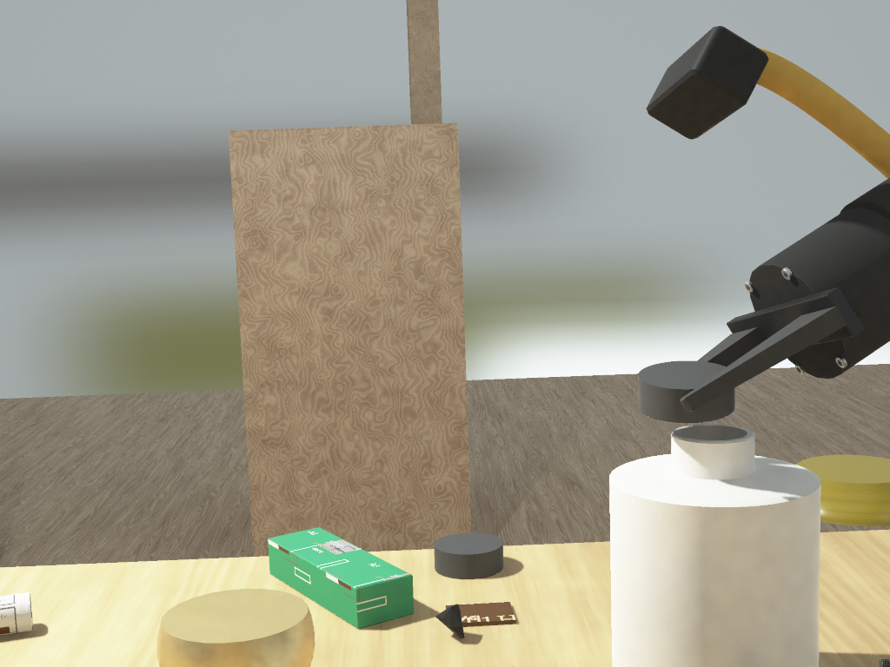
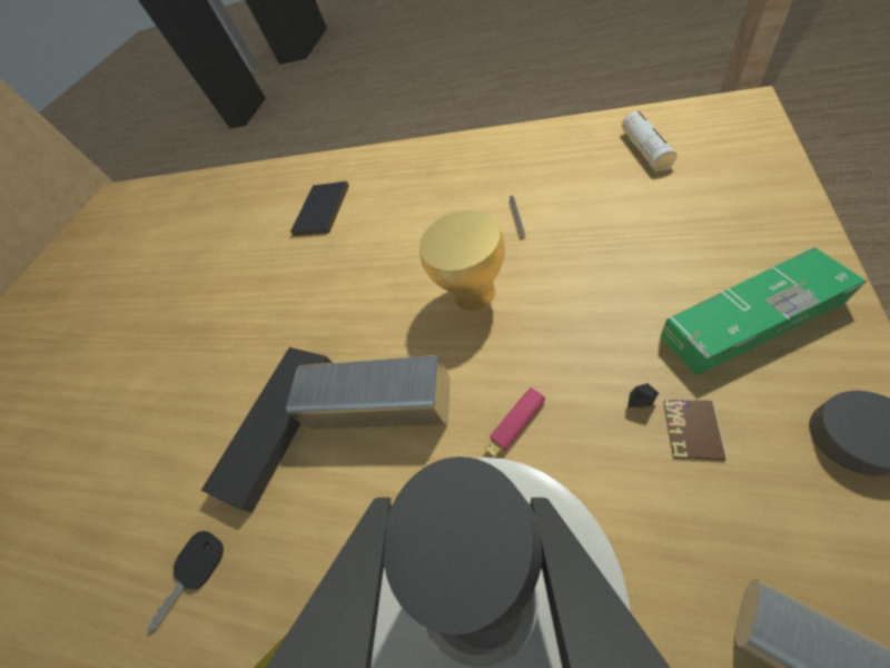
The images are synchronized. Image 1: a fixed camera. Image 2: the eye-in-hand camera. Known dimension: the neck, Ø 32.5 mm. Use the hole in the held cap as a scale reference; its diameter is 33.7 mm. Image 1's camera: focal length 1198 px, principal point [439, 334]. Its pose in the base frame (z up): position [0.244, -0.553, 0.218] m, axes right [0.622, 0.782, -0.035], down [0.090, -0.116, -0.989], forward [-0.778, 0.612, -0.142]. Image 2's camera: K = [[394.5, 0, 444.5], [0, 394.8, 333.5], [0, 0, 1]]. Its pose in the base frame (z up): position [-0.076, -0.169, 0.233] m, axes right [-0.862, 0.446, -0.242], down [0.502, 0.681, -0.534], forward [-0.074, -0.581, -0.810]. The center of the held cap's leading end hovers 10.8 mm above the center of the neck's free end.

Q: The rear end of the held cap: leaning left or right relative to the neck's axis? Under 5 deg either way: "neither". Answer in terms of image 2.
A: left
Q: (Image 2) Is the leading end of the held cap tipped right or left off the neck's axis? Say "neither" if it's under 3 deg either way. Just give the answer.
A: right
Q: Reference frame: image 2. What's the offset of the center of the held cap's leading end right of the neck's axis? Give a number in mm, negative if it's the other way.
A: 1
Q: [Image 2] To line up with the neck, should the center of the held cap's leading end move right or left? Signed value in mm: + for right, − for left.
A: -1
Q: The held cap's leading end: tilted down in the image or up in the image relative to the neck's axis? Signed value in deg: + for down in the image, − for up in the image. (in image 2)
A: 3
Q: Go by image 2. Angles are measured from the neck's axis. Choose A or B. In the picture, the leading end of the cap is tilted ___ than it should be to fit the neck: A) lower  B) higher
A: A
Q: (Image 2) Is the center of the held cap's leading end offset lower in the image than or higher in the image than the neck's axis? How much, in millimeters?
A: 11 mm higher
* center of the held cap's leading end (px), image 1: [686, 407]
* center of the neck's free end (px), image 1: [712, 432]
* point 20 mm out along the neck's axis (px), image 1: [712, 383]
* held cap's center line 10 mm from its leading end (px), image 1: [686, 383]
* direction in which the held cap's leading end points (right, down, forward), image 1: [0.06, 0.96, 0.26]
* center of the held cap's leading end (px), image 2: [470, 544]
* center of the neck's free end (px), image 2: [474, 592]
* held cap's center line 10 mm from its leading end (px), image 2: [458, 537]
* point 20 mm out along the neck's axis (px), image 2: [458, 592]
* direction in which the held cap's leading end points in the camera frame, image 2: [0.35, 0.56, 0.75]
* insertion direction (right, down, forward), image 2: [0.24, 0.53, 0.81]
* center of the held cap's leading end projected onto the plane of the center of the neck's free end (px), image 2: [477, 548]
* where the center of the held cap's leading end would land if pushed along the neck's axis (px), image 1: [686, 433]
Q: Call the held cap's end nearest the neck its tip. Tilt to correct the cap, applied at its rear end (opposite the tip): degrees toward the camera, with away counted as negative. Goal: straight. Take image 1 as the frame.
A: -7°
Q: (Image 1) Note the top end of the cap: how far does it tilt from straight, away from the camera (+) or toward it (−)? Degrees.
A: -7°
